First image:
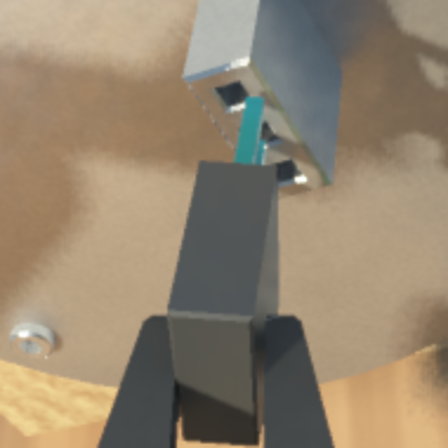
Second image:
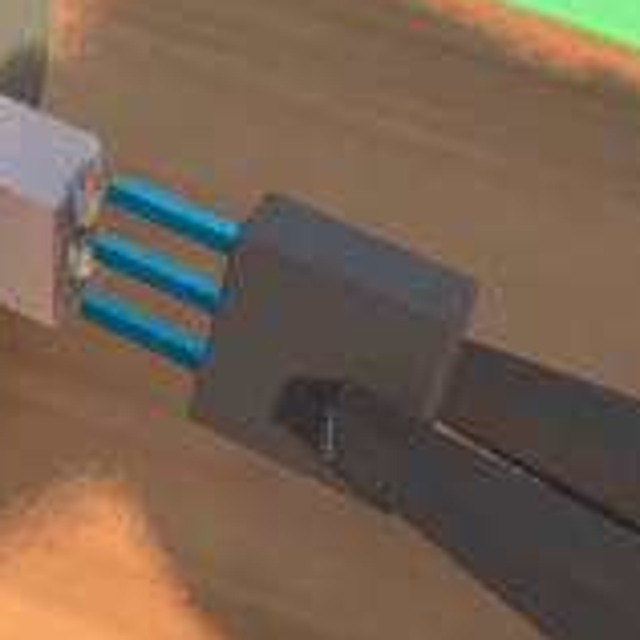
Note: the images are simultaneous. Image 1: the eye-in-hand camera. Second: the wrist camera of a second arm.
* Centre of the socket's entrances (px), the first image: x=259, y=136
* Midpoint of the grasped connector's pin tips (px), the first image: x=257, y=146
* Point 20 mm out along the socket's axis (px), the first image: x=233, y=315
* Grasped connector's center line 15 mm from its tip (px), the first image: x=234, y=276
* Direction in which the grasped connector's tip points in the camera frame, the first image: [0.09, -0.70, 0.71]
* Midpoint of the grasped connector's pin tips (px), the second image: x=97, y=245
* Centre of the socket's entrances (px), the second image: x=79, y=238
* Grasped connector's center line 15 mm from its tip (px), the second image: x=292, y=335
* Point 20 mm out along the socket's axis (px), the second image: x=341, y=359
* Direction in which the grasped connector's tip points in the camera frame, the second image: [-0.87, -0.35, 0.35]
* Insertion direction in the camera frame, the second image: [-0.87, -0.36, 0.33]
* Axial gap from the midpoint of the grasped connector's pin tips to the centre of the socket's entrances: 1.4 mm
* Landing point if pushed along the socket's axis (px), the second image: x=79, y=237
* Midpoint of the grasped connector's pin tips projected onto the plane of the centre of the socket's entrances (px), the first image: x=258, y=135
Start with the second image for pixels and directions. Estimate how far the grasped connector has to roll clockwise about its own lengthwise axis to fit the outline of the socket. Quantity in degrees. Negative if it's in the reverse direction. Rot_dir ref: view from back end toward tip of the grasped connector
-25
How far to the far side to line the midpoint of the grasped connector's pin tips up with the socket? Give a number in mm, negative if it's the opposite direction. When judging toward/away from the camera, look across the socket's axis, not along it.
0.2
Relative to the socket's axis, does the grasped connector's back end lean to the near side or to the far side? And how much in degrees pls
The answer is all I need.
Near side, 1°
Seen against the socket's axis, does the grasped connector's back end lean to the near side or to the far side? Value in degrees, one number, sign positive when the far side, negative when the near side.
-1
